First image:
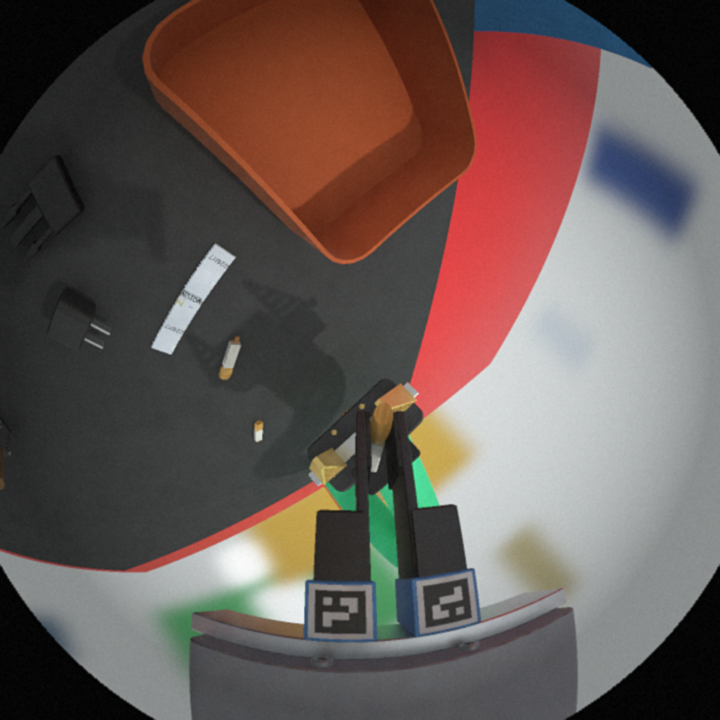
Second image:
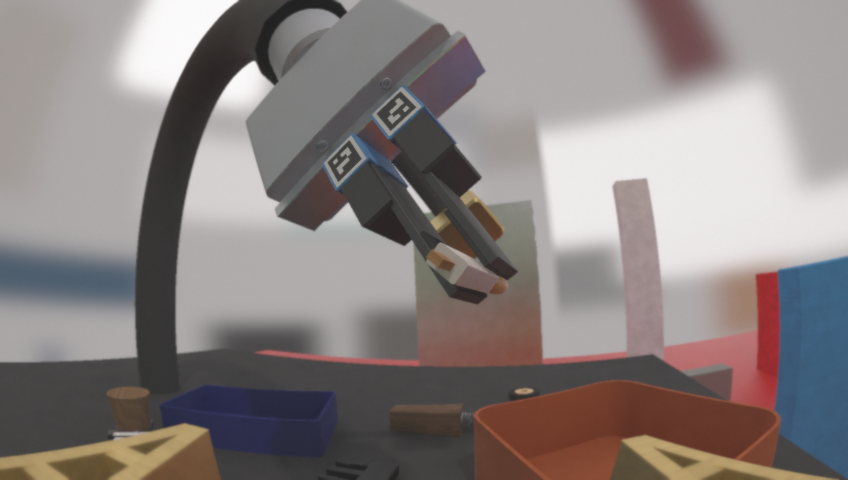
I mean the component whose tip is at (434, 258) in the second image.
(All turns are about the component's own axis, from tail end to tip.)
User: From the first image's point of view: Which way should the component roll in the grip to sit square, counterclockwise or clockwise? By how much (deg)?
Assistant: 15 deg counterclockwise
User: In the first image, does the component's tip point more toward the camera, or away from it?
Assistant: Away
